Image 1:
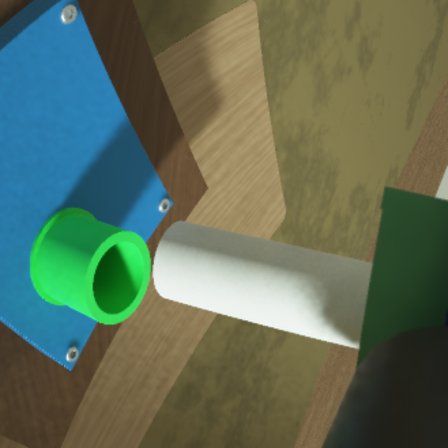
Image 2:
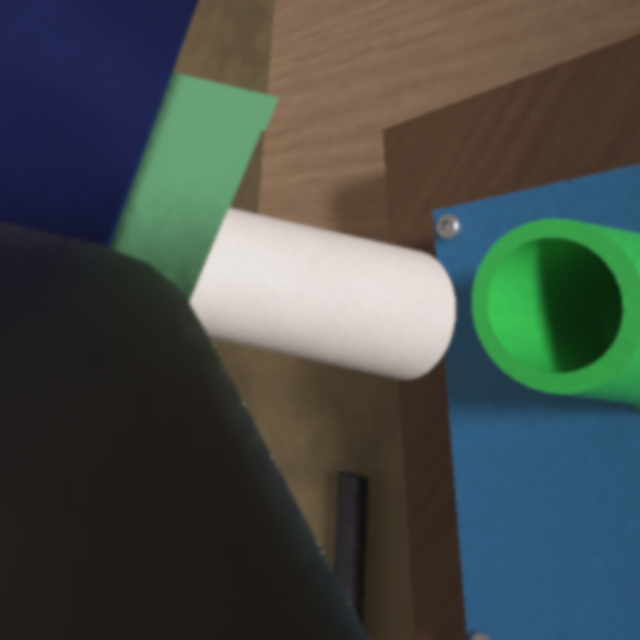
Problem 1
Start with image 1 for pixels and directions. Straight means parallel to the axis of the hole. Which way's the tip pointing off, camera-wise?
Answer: Toward the camera.

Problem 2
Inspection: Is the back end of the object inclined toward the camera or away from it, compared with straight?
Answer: The back end is inclined 6.9° away from the camera.

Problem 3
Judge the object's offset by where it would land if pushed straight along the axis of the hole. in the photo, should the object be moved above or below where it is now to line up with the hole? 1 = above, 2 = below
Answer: 2

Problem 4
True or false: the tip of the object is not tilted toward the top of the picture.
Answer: True

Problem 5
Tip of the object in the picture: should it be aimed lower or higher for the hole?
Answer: higher
